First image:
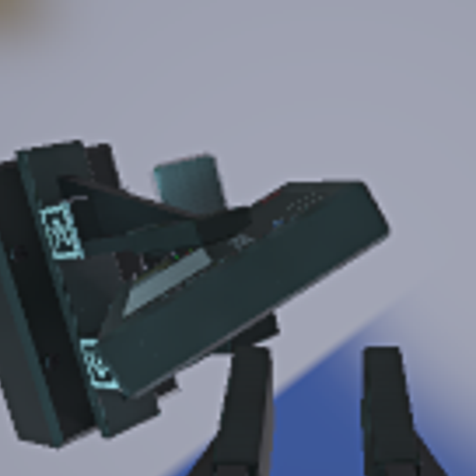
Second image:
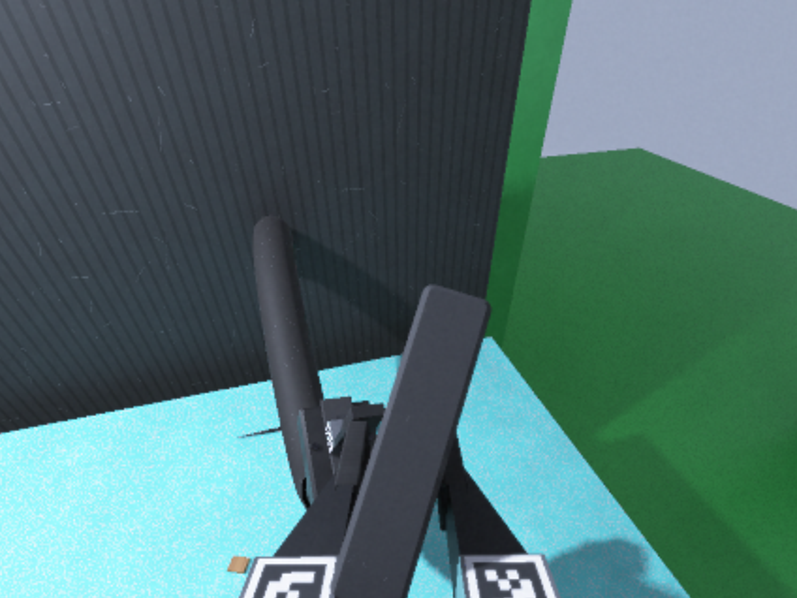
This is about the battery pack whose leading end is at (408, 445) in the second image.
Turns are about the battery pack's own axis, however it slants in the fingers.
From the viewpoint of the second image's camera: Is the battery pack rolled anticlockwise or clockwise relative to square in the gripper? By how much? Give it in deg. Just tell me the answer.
Clockwise, 17.5°

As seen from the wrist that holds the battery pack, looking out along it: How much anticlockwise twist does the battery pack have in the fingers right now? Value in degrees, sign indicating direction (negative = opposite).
-17.5

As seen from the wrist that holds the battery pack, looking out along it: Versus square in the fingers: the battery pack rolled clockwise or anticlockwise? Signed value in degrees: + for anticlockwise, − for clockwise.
-17.5

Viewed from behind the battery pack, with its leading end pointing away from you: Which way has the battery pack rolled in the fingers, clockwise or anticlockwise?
Clockwise
